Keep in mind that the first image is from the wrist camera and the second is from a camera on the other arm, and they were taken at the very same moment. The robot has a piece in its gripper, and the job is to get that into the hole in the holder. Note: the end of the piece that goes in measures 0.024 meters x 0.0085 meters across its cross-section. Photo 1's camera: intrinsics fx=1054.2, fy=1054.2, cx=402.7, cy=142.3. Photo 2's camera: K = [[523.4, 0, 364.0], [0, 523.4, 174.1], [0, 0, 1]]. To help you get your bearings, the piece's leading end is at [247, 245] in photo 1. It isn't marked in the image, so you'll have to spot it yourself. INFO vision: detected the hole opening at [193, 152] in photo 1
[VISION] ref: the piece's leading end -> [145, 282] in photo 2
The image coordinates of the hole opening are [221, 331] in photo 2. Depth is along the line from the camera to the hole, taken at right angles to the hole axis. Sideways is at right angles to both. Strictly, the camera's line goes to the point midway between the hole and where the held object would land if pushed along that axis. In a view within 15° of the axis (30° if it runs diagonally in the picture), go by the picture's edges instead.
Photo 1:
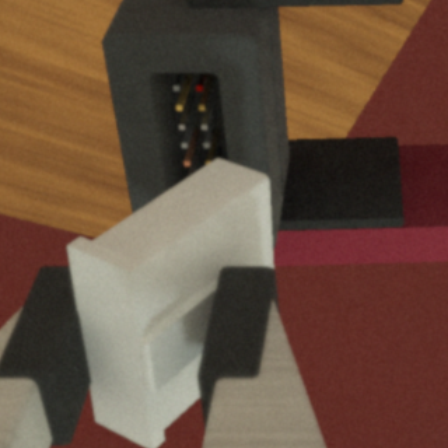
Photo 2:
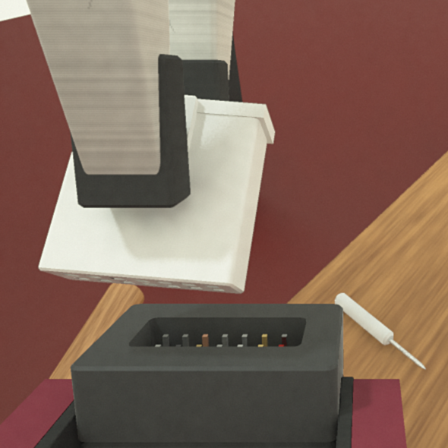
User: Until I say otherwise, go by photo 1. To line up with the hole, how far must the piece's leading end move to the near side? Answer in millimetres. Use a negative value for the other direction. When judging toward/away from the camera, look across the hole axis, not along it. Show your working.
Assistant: Photo 1: leading end at [247, 245], hole at [193, 152]
Photo 2: leading end at [145, 282], hole at [221, 331]
Let g be the gap along the axis, d the offset away from photo 1's camera, and s the offset to the right in photo 1
s ≈ 9.7 mm
In photo 1 it looks 9.7 mm out along the axis: 0.59 g + 0.81 d - 0.05 s = 9.7
In photo 2 it looks 7.3 mm out along the axis: 0.9 g + 0.24 d - 0.38 s = 7.3
Solving: g = 11.0 mm, d = 4.6 mm
Answer: 4.6

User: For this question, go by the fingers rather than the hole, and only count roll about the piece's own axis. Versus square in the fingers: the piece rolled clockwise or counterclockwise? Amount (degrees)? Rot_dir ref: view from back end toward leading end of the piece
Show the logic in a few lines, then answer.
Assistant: Across its leading end, its midline runs from [221, 235] to [274, 255]
Square in the fingers, that would run from [221, 235] to [274, 254]
So it's rolled about 1° clockwise
Answer: 1° clockwise

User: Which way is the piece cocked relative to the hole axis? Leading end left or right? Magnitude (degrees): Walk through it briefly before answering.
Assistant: Leading end at [247, 245]
20 mm back along its center line: [140, 329]
If it were straight, that would be at [226, 357]
The difference has a component of 90.3 px left
At about 8.87 px/mm, that's 90.3 / 8.87 = 10.2 mm
Its back end leans asin(10.2 / 20) = 31° that way, so its leading end points right
Answer: 31° right

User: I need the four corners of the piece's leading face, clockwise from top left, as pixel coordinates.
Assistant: [215, 155], [270, 174], [277, 329], [227, 308]

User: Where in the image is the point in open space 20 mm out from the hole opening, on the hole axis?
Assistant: [165, 247]

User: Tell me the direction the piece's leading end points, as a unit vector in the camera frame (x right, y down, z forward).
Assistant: [0.51, -0.41, 0.76]

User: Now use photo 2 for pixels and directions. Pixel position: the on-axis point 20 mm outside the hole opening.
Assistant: [214, 199]

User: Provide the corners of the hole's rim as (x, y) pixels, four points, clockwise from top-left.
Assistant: [151, 317], [307, 317], [300, 346], [125, 346]

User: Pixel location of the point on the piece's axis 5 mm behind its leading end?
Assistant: [154, 244]

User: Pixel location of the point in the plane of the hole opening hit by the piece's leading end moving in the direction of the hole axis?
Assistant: [152, 360]

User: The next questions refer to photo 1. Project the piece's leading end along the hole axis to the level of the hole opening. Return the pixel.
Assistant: [257, 194]

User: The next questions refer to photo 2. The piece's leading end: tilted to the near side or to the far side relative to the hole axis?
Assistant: Near side

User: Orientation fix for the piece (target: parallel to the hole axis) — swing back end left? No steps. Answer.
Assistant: Yes
